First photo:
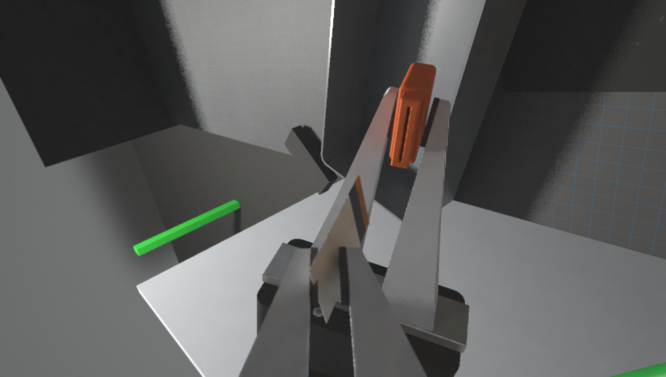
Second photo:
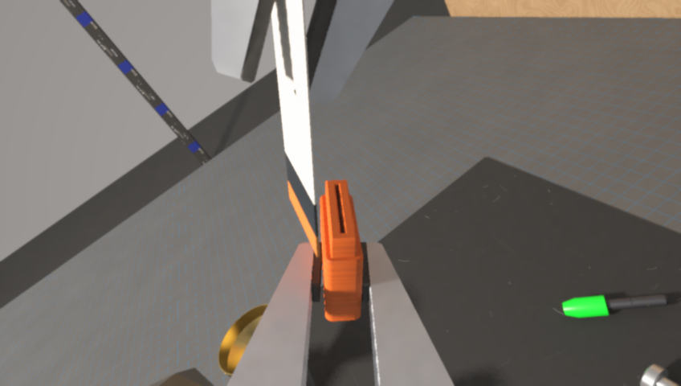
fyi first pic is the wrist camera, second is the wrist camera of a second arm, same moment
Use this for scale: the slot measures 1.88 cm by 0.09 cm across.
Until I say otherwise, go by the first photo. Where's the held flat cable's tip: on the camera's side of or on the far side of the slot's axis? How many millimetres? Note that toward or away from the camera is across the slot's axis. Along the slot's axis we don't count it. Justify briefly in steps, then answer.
The first photo: tip at [364, 200], slot at [404, 136]
The second photo: tip at [303, 224], slot at [339, 206]
Let g be the gap along the axis, d the offset away from the first photo's camera, and s the offset to the right in the first photo
s ≈ -4.0 mm
In the first photo it looks 22.6 mm out along the axis: 0.53 g + 0.85 d + 0.03 s = 22.6
In the second photo it looks -3.2 mm out along the axis: 0.81 g - 0.58 d - 0.07 s = -3.2
Solving: g = 10.3 mm, d = 20.3 mm
Final answer: far side, 20.3 mm

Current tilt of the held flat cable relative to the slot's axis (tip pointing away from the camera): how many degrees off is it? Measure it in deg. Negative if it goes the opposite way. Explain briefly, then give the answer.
Tip at [364, 200]
30 mm back along its center line: [331, 270]
If it were straight, that would be at [333, 272]
The difference has a component of 1.3 px towards the camera
At about 2.4 px/mm, that's 1.3 / 2.4 = 0.5 mm
Its tail end leans asin(0.5 / 30) = 1° that way, so its tip points away from the camera
Final answer: +1

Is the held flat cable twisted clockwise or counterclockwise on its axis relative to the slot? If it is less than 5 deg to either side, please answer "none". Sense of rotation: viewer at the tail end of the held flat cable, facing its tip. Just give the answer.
counterclockwise

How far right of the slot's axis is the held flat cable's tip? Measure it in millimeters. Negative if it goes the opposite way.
-4.0

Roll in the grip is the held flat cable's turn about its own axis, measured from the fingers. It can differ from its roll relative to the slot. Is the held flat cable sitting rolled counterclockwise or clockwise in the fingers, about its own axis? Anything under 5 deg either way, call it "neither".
counterclockwise
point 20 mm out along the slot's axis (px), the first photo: [389, 174]
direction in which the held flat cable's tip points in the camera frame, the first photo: [0.34, -0.57, 0.75]
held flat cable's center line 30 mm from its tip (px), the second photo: [288, 47]
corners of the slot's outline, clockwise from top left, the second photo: [334, 184], [338, 184], [345, 232], [340, 232]
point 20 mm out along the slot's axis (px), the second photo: [339, 125]
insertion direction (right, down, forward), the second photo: [0.00, 0.83, 0.56]
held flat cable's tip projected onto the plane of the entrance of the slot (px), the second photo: [305, 267]
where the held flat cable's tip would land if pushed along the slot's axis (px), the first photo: [372, 180]

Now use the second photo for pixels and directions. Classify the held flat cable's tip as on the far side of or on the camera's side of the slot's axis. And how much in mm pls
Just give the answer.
camera's side, 19.4 mm

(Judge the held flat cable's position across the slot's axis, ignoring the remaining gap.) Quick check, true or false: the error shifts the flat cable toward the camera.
True
